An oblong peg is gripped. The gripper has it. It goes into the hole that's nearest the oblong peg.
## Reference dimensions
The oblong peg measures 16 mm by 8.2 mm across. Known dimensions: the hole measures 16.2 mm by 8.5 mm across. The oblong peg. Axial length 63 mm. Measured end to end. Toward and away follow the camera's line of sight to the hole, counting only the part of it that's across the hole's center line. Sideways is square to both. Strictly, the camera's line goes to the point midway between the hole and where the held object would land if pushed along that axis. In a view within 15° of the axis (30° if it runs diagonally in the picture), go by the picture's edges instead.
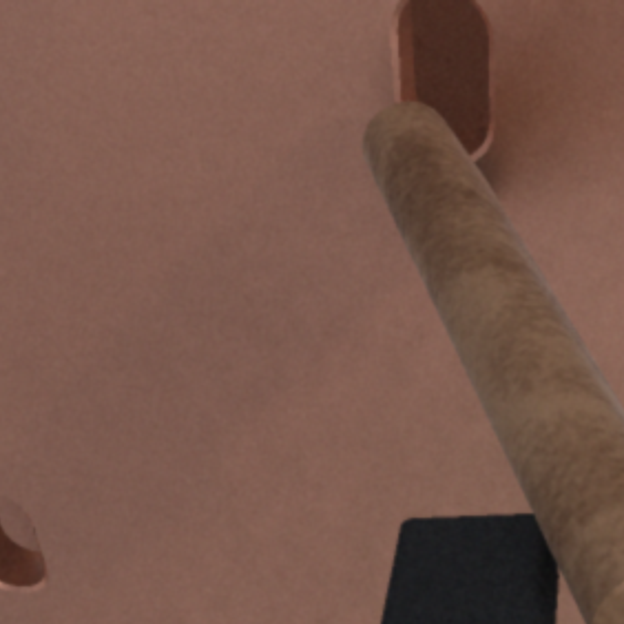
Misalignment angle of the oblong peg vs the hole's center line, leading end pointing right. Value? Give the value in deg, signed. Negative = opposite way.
-23
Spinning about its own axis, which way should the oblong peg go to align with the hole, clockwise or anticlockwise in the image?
It should go clockwise.
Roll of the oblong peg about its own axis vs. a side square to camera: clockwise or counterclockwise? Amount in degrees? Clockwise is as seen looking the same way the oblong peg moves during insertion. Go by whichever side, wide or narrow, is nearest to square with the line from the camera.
Counterclockwise, 8 deg
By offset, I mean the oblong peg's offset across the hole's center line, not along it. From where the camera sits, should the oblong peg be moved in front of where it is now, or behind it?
in front
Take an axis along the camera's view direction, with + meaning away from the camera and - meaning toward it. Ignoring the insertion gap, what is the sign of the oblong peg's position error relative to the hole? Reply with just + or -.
+
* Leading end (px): (429, 173)
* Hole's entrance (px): (443, 80)
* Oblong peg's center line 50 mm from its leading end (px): (612, 512)
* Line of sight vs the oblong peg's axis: 30 deg
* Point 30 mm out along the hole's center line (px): (376, 230)
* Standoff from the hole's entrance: 4.3 mm
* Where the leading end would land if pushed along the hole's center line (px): (437, 154)
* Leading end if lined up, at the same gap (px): (435, 98)
